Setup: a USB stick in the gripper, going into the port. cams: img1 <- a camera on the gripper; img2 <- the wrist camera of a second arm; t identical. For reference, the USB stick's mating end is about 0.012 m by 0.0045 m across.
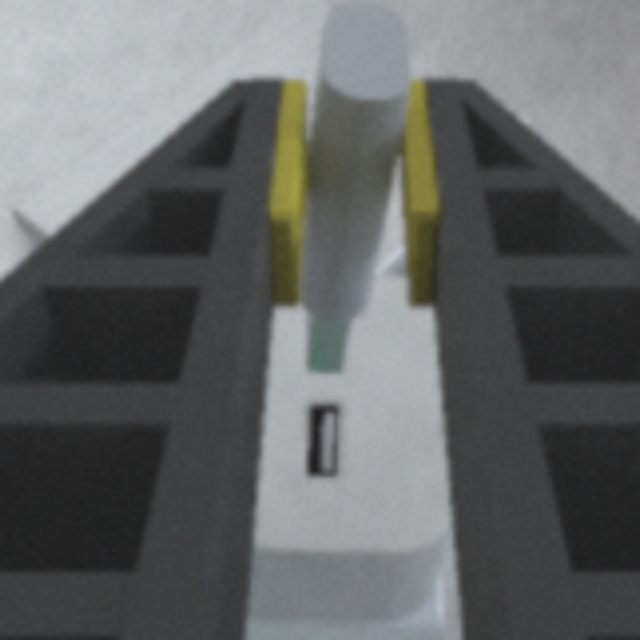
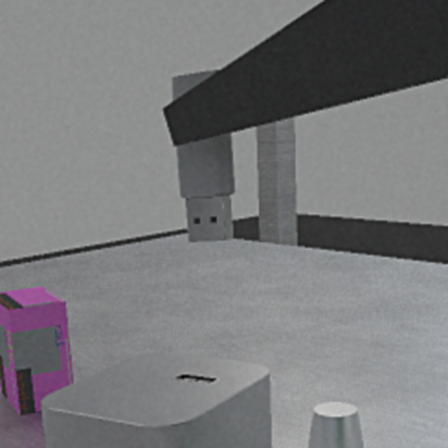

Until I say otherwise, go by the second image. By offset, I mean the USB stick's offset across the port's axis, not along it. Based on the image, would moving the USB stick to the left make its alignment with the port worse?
No

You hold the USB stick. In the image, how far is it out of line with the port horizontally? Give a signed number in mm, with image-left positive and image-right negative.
-6 mm

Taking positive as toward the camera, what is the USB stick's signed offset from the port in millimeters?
+5 mm

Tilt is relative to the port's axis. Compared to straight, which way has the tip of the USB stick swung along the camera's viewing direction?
Toward the camera

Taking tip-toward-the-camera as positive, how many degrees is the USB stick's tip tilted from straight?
5.3 degrees

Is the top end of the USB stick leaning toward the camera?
No

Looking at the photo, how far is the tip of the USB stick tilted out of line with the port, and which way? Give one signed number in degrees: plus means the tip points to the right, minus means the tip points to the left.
1.5°

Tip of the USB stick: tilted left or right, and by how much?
Right by 1.5°

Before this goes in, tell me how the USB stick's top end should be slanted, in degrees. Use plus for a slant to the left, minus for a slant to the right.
-1.5°
